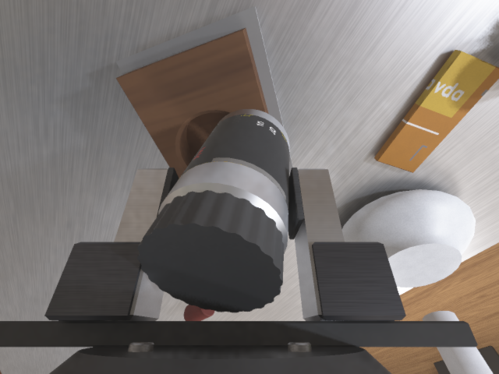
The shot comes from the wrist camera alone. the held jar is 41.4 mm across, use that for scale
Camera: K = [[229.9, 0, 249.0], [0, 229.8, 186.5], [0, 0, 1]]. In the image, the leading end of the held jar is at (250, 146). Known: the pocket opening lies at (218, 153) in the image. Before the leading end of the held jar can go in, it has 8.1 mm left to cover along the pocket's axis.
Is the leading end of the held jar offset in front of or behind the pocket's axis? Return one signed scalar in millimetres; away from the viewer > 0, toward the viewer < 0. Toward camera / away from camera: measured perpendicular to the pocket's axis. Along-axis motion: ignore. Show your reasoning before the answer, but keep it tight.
Leading end at (250, 146), pocket at (218, 153)
Gap along the axis ≈ 8.1 mm
Pushed straight in, it lands at (251, 139)
Its miss has a component of 20.0 px toward the viewer
Scale that way ≈ 1.55 px/mm
Offset = 20.0 / 1.55 = 12.9 mm
=> -12.9

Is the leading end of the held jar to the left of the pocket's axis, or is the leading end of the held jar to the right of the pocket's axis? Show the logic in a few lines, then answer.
Leading end at (250, 146), pocket at (218, 153)
Gap along the axis ≈ 8.1 mm
Pushed straight in, it lands at (251, 139)
Its miss has a component of 29.0 px to the right
Scale that way ≈ 1.74 px/mm
Offset = 29.0 / 1.74 = 16.7 mm
=> Right

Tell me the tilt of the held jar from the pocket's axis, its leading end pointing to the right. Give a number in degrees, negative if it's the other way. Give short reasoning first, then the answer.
Leading end at (250, 146)
50 mm back along its center line: (230, 207)
If it were straight, that would be at (245, 209)
The difference has a component of 14.6 px to the left
At about 2.75 px/mm, that's 14.6 / 2.75 = 5.3 mm
Its back end leans asin(5.3 / 50) = 6° that way, so its leading end points to the right
=> 6

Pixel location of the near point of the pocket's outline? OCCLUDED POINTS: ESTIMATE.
(224, 115)

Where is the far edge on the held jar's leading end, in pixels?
(243, 174)

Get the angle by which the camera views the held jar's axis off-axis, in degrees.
28°

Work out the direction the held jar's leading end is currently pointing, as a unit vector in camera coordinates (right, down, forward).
[0.15, -0.59, 0.80]
